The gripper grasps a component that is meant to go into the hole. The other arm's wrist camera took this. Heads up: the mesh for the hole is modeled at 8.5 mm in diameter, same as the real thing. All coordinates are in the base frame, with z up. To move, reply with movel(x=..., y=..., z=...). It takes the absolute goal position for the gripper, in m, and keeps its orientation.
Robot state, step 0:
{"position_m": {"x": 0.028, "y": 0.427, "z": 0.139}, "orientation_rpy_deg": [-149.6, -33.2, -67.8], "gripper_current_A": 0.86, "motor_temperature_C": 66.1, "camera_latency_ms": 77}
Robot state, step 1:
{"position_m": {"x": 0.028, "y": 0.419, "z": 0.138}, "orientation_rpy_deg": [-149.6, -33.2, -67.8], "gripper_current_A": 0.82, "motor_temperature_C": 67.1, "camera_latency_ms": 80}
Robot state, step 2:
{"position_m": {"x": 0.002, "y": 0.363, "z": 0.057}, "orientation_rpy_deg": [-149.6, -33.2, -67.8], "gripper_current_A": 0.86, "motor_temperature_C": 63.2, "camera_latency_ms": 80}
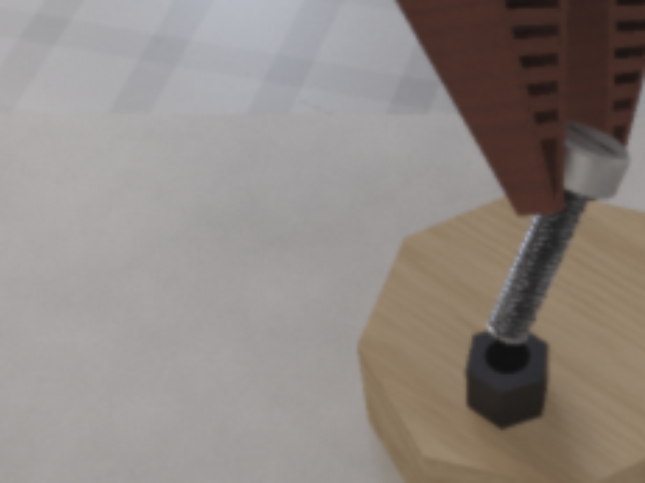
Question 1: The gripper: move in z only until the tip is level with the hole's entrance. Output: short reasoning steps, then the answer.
Now at {"x": 0.002, "y": 0.363, "z": 0.057}
Move by {"x": 0.000, "y": 0.000, "z": -0.008}
x: 0.002 + 0.000 = 0.002
y: 0.363 + 0.000 = 0.363
z: 0.057 - 0.008 = 0.049
So: movel(x=0.002, y=0.363, z=0.049)
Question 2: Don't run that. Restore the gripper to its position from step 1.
movel(x=0.028, y=0.419, z=0.138)
